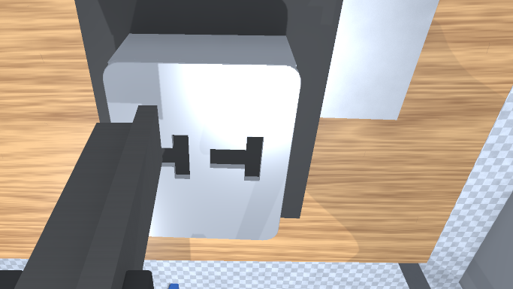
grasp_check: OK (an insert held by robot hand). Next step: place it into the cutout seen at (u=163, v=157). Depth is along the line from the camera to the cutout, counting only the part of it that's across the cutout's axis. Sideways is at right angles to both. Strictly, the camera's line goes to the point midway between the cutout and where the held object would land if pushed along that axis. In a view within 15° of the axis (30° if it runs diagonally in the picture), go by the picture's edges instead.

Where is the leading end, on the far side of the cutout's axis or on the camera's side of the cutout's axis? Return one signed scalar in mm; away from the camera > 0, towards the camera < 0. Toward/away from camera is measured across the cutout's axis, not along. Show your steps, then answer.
Leading end at (129, 134), cutout at (163, 157)
Gap along the axis ≈ 34.1 mm
Pushed straight in, it lands at (140, 109)
Its miss has a component of 37.1 px towards the camera
Scale that way ≈ 1.22 px/mm
Offset = 37.1 / 1.22 = 30.4 mm
=> -30.4
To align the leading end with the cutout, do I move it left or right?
right
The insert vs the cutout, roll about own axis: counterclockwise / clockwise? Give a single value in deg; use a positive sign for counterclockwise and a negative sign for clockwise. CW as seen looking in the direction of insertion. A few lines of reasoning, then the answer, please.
Across its leading end, its midline runs from (98, 134) to (160, 134)
Matched to the cutout, that would run from (98, 134) to (160, 134)
So it's rolled about 0°
=> 0
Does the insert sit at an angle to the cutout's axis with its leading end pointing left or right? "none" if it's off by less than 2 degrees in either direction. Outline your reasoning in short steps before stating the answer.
Leading end at (129, 134)
50 mm back along its center line: (112, 183)
If it were straight, that would be at (107, 183)
The difference has a component of 4.8 px right
At about 2.06 px/mm, that's 4.8 / 2.06 = 2.3 mm
Its tail end leans asin(2.3 / 50) = 3° that way, so its leading end points left
=> left
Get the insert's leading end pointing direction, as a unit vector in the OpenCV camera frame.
[0.00, -0.64, 0.77]
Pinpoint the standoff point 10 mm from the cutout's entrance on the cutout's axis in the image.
(161, 164)
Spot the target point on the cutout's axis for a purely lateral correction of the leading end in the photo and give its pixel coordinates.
(156, 185)
